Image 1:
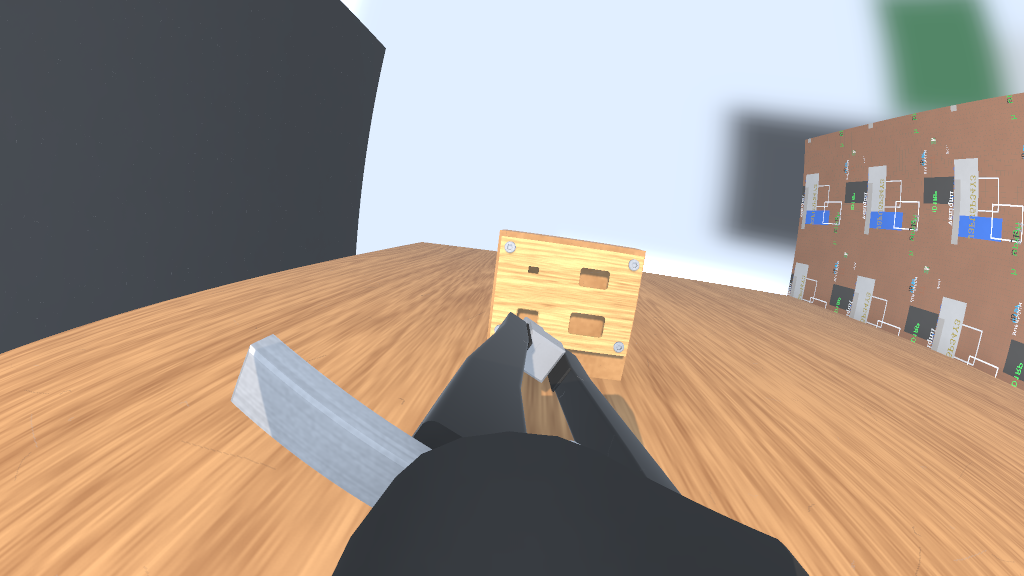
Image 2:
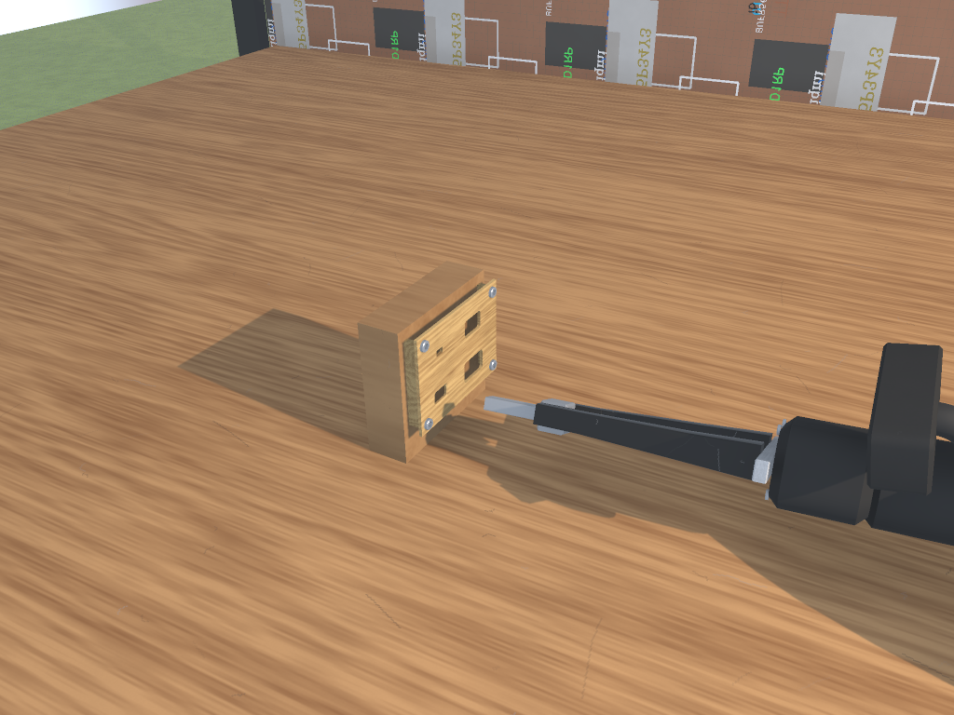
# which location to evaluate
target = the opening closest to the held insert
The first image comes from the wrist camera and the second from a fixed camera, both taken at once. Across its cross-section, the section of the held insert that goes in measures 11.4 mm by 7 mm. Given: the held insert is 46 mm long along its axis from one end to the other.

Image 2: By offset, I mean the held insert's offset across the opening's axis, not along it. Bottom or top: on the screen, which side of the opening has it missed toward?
top
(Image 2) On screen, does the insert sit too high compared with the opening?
Yes
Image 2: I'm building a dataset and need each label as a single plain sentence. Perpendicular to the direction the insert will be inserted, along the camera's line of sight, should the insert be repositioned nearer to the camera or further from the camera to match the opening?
It should be repositioned nearer to the camera.
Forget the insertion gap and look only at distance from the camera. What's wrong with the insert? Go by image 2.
Too far from the camera.
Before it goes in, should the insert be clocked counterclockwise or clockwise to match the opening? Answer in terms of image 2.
counterclockwise
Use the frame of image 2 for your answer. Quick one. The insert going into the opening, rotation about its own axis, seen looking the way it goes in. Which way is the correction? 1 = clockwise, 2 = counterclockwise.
2
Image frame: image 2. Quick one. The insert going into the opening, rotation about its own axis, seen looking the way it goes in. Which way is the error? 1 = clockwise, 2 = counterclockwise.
1
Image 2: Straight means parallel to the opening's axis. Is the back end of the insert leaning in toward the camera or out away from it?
away
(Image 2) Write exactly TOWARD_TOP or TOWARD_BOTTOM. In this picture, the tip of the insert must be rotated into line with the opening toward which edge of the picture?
TOWARD_TOP
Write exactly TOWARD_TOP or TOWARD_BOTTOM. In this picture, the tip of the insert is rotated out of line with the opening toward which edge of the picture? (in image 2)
TOWARD_BOTTOM
